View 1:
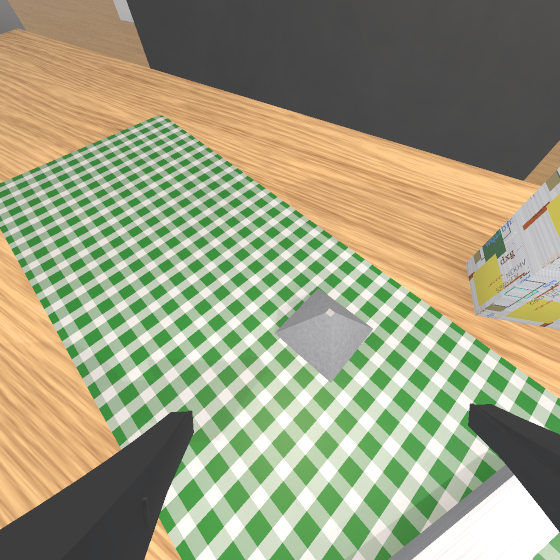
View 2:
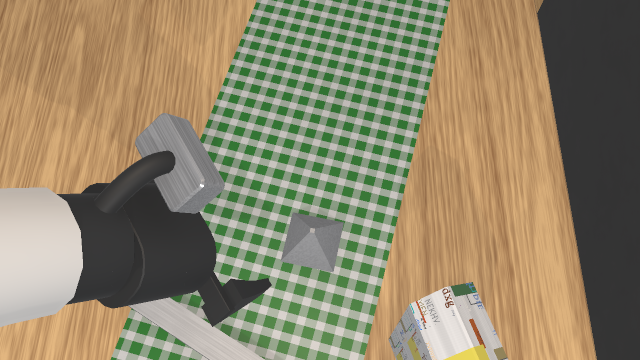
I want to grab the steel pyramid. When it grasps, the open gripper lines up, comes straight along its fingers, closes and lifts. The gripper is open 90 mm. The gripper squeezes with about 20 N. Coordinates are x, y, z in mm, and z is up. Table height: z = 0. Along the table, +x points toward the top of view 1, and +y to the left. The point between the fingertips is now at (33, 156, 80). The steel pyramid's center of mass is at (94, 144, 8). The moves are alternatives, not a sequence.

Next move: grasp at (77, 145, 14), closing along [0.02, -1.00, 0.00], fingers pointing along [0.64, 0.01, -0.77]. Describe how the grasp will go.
It slips out of the fingers as they lift.

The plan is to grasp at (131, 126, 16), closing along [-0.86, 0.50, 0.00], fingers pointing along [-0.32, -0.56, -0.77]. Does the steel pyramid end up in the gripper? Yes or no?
No

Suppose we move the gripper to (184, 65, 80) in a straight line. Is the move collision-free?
No

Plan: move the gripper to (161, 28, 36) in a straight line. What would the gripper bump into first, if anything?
The carton
